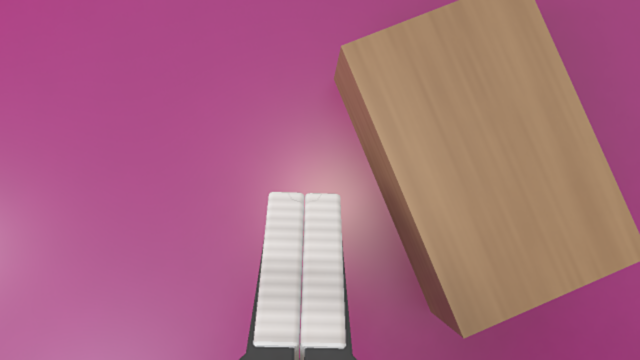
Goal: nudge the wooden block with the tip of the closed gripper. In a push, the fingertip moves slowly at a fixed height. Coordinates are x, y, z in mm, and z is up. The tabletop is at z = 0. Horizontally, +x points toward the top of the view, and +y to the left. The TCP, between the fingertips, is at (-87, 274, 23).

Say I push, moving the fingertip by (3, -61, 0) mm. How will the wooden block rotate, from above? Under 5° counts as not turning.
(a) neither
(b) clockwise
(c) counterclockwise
c
